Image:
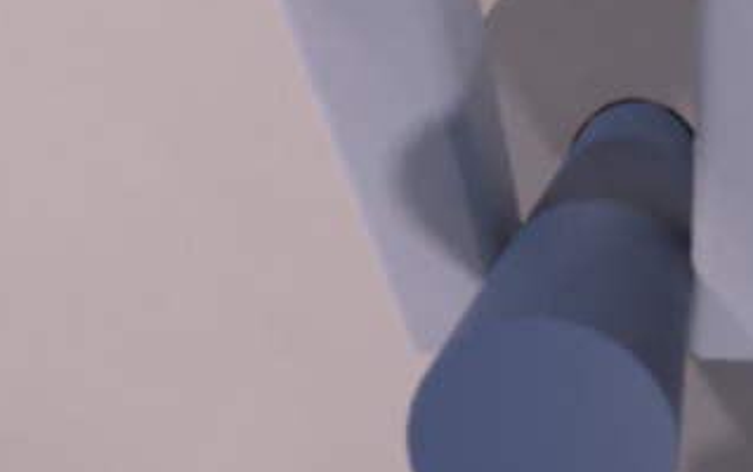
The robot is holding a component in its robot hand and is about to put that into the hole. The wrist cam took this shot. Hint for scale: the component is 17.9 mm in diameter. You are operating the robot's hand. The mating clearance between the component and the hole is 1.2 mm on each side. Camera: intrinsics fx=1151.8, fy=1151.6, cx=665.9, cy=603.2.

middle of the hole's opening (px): x=636, y=174
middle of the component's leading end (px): x=635, y=171
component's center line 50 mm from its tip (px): x=606, y=258
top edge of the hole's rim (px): x=635, y=97
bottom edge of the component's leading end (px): x=636, y=235
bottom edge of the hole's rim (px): x=637, y=245
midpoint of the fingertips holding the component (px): x=608, y=303
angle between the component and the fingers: 51 degrees

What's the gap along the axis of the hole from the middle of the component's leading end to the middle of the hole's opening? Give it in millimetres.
Can't tell exactly when looking along the axis: about 0 to 14 mm. A side view would settle it.
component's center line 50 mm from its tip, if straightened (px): x=609, y=258

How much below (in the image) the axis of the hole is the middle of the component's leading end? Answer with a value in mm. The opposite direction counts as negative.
-0.9

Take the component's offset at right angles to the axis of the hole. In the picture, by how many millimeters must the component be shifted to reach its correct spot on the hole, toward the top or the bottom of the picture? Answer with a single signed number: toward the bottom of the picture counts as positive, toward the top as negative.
+0.9 mm

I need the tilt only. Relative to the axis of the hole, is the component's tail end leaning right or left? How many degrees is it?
0 degrees
